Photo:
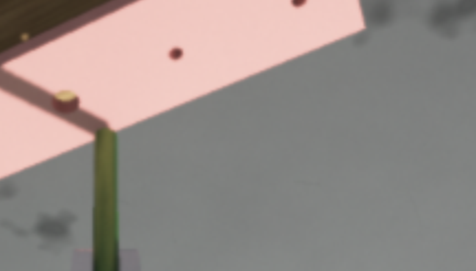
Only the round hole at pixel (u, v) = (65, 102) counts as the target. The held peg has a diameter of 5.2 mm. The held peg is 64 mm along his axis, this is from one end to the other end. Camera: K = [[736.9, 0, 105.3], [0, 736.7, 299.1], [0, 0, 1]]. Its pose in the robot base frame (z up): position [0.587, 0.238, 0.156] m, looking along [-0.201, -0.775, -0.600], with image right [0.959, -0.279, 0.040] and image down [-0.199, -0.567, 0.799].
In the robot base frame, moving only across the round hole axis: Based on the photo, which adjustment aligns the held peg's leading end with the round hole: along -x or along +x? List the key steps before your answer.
Move right ≈ -8.4 mm, along [0.96, -0.27, 0.00]
Move farther from the camera ≈ -8.3 mm, along [-0.27, -0.96, 0.00]
x: -8.4 × 0.96 + -8.3 × -0.27 = -5.8 mm
Final answer: -x
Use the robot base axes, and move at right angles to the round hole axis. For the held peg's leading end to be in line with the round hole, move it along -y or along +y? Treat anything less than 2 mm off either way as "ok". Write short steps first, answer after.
Move right ≈ -8.4 mm, along [0.96, -0.27, 0.00]
Move farther from the camera ≈ -8.3 mm, along [-0.27, -0.96, 0.00]
y: -8.4 × -0.27 + -8.3 × -0.96 = 10.2 mm
Final answer: +y
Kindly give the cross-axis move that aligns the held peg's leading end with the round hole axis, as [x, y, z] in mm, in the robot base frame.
[-5.8, 10.3, 0.0]
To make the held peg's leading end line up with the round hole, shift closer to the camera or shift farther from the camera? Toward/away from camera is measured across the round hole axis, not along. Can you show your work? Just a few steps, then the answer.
Tip at (105, 136), round hole at (65, 102)
Gap along the axis ≈ 1.8 mm
Pushed straight in, it lands at (105, 131)
Its miss has a component of 30.4 px farther from the camera
Scale that way ≈ 3.67 px/mm
Offset = 30.4 / 3.67 = 8.3 mm
Final answer: closer
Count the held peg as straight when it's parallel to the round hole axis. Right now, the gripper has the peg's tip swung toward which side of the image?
Right
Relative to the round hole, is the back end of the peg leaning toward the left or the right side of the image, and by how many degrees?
Toward the left side, 2 degrees
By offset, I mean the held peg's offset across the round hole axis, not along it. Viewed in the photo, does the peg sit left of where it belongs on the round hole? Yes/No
No
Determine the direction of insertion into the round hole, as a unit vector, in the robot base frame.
[0.00, 0.00, -1.00]
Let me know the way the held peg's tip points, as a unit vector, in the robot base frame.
[0.04, -0.01, -1.00]
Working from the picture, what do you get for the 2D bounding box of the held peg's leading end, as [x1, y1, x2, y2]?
[94, 127, 117, 145]
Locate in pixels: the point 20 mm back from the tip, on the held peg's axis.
(105, 201)
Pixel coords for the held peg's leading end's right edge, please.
(117, 136)
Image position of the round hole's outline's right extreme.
(80, 101)
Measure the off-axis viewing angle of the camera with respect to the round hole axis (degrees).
38
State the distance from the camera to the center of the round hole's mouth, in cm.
16.3 cm
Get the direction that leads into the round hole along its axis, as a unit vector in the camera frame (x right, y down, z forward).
[-0.04, -0.80, 0.60]
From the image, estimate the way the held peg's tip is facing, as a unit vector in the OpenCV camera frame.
[0.00, -0.80, 0.60]
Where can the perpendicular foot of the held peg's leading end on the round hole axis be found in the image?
(65, 107)
